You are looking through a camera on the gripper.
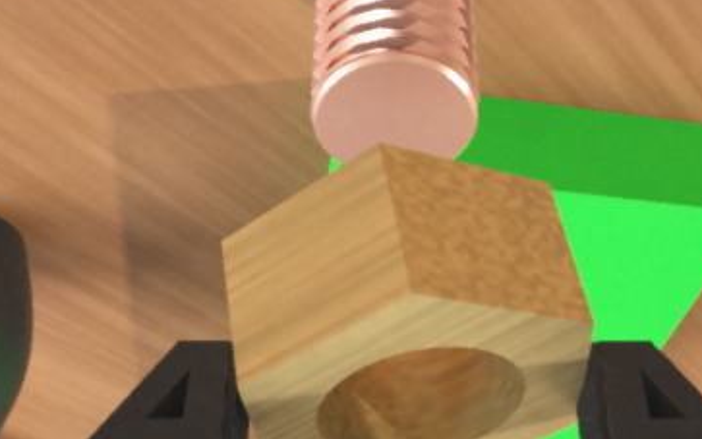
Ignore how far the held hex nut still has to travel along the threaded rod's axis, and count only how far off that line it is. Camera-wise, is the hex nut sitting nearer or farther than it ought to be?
nearer
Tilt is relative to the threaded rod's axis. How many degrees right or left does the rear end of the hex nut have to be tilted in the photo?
10° left.
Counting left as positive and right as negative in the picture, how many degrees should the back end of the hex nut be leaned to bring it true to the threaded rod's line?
10°
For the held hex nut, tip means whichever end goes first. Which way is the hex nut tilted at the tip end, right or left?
Left
